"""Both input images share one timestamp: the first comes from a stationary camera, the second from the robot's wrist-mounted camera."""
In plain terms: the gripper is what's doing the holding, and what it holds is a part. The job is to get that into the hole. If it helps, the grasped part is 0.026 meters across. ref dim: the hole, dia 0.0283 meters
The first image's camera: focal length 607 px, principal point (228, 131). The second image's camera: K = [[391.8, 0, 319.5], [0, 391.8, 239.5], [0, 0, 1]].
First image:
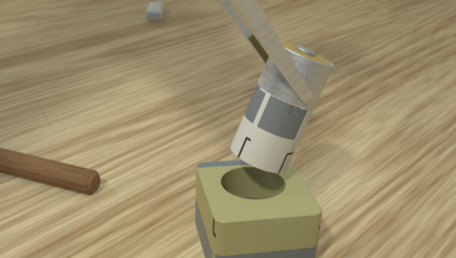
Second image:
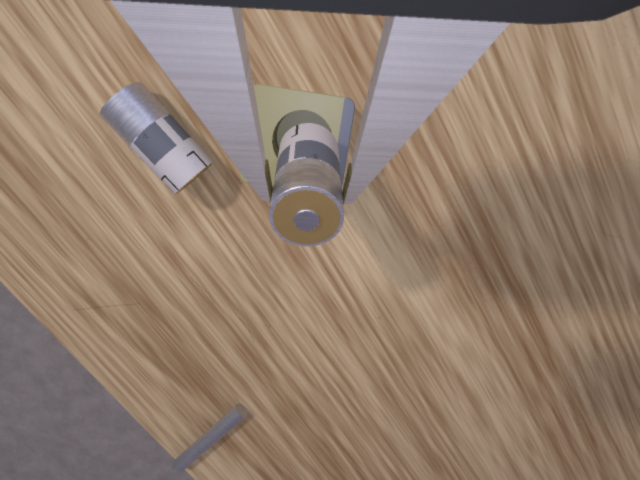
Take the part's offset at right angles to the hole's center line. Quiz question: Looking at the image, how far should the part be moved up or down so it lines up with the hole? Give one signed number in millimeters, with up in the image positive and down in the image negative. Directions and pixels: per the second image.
+2.8 mm

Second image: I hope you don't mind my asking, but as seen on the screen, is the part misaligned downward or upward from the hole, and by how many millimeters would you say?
Downward, 2.8 mm

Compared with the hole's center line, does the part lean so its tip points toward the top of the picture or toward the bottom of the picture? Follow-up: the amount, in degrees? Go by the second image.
Up, 20.6°

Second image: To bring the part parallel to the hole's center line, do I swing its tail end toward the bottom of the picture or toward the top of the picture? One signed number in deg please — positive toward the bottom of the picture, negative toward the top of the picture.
-20.6
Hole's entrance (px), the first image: (253, 182)
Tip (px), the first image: (257, 158)
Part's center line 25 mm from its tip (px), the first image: (280, 107)
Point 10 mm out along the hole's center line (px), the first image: (254, 162)
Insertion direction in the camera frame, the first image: [-0.04, 0.90, 0.42]
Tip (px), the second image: (308, 150)
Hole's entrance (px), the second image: (302, 141)
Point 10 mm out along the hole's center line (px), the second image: (302, 144)
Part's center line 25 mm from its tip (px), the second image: (307, 180)
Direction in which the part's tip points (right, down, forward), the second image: [0.00, -0.64, 0.76]
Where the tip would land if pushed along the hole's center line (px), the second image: (309, 148)
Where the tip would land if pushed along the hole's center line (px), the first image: (256, 178)

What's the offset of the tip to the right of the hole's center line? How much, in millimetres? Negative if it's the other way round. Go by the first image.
1.3

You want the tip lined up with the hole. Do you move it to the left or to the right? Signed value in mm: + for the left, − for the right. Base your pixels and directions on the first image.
1.3
